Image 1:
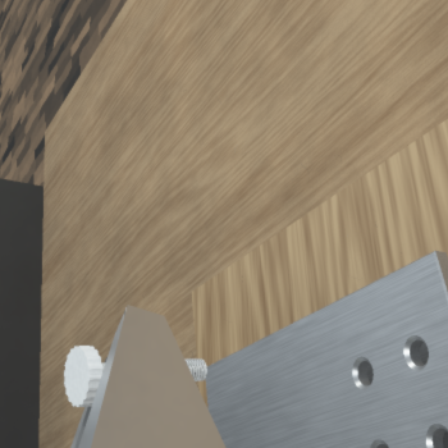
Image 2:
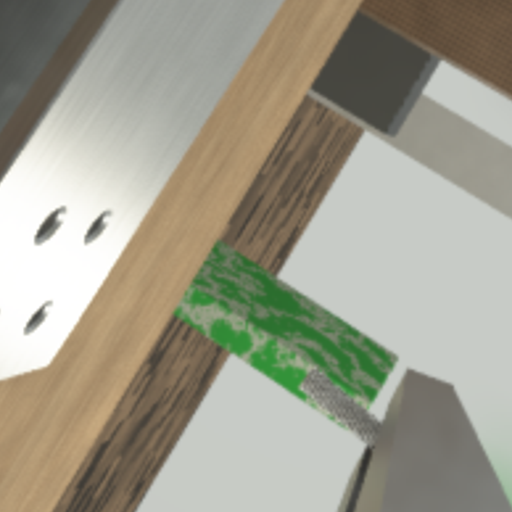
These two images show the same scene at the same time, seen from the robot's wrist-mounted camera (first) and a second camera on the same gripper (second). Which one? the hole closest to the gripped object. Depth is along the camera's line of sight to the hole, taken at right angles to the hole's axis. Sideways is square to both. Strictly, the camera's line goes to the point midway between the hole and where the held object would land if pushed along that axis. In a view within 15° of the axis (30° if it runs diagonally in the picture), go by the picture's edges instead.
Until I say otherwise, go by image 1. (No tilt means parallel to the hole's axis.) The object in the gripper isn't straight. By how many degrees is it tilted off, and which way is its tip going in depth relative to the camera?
6°, tip away from the camera
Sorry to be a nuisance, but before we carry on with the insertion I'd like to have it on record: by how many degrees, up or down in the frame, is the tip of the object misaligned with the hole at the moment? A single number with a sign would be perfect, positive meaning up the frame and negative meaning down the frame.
+6°
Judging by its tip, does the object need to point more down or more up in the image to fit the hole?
down
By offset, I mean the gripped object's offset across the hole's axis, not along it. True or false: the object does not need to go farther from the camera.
False
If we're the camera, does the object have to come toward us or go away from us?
away from us
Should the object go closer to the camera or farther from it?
Farther
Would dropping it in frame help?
No
